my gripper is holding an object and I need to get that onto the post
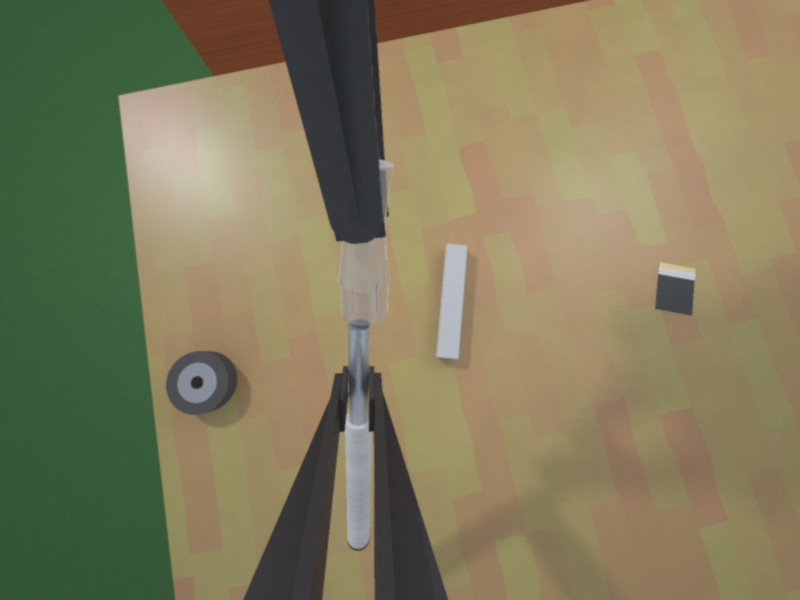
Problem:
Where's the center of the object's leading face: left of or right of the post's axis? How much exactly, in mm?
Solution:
right, 2.5 mm

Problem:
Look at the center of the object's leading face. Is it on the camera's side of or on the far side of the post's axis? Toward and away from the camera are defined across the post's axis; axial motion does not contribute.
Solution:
far side

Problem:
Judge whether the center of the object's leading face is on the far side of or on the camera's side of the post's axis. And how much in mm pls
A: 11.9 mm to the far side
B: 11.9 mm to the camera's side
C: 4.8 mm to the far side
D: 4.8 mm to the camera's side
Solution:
C

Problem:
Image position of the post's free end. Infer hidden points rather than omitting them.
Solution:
[358, 324]

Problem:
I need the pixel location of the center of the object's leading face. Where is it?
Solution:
[364, 312]

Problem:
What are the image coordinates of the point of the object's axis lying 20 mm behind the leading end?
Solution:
[364, 271]

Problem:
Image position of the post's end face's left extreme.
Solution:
[347, 324]

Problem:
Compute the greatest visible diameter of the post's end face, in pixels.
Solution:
23 px

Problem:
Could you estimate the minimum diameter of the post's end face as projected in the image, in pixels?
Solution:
12 px

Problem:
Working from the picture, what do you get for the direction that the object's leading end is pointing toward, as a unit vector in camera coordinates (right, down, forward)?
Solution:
[-0.04, 0.85, 0.53]

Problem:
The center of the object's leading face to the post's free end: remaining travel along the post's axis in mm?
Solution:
3.2 mm

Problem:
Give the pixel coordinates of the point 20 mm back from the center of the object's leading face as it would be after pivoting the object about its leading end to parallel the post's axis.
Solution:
[365, 269]

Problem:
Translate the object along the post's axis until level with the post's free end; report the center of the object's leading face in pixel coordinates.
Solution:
[364, 319]
